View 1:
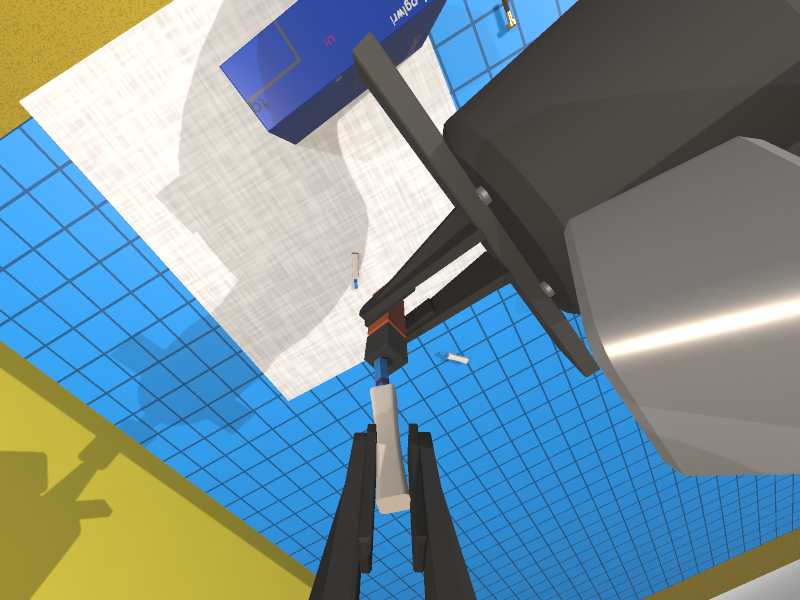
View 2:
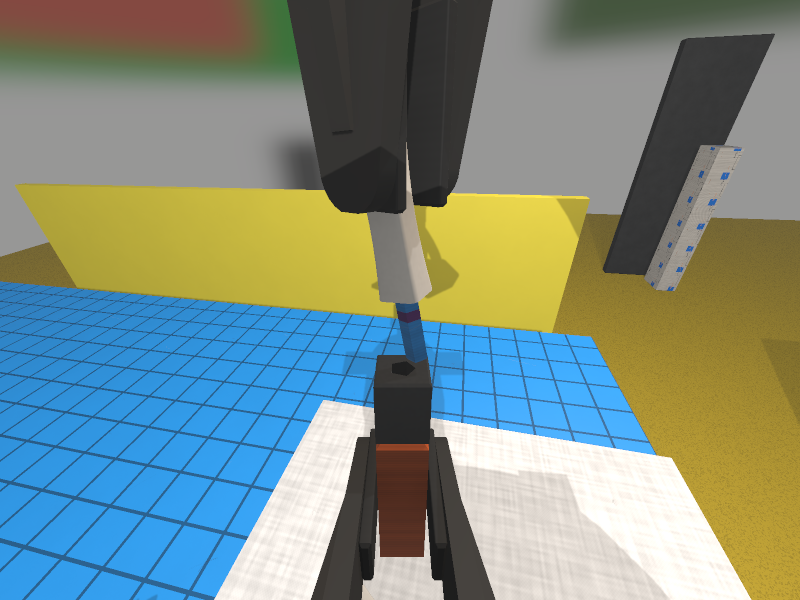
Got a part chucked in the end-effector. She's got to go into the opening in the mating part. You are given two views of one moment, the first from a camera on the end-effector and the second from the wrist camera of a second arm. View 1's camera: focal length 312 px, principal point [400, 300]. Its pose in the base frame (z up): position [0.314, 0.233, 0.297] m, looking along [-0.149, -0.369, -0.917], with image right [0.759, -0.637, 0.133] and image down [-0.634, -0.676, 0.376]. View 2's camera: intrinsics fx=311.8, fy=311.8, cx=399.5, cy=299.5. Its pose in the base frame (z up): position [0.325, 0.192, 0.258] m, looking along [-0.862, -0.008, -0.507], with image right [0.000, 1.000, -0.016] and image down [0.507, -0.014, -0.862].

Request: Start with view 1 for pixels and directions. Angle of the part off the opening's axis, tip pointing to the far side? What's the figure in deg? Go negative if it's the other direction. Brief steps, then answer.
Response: If it were straight, the part would be seen about 38° from end-on
It's seen about 46° from end-on
Its tail end leans 46 - 38 = 8° to the far side, so its tip points to the near side
Answer: -8

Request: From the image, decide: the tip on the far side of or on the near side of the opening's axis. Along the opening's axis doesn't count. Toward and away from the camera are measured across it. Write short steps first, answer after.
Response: View 1: tip at [380, 361], opening at [386, 362]
View 2: tip at [417, 357], opening at [402, 368]
Let g be the gap along the axis, d the offset away from view 1's camera, and s the offset to the right in view 1
s ≈ -1.6 mm
In view 1 it looks -0.1 mm out along the axis: 0.61 g + 0.79 d + 0.01 s = -0.1
In view 2 it looks 2.4 mm across the axis (right is positive): -0.74 d - 0.67 s = 2.4
Solving: g = 2.2 mm, d = -1.8 mm
Answer: near side

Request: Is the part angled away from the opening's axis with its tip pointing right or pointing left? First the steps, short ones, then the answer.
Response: Tip at [380, 361]
30 mm back along its center line: [391, 474]
If it were straight, that would be at [375, 461]
The difference has a component of 17.2 px right
At about 5.27 px/mm, that's 17.2 / 5.27 = 3.3 mm
Its tail end leans asin(3.3 / 30) = 6° that way, so its tip points left
Answer: left

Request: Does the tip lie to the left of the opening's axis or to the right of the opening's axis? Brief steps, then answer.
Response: Tip at [380, 361], opening at [386, 362]
Gap along the axis ≈ 2.2 mm
Pushed straight in, it lands at [380, 356]
Its miss has a component of 5.6 px left
Scale that way ≈ 3.58 px/mm
Offset = 5.6 / 3.58 = 1.6 mm
Answer: left
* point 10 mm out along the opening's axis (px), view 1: [385, 386]
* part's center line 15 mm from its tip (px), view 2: [401, 268]
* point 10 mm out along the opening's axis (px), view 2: [402, 313]
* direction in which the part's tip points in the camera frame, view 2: [0.18, 0.91, 0.37]
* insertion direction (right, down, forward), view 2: [0.00, 0.92, 0.39]
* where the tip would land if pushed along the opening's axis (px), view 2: [417, 368]
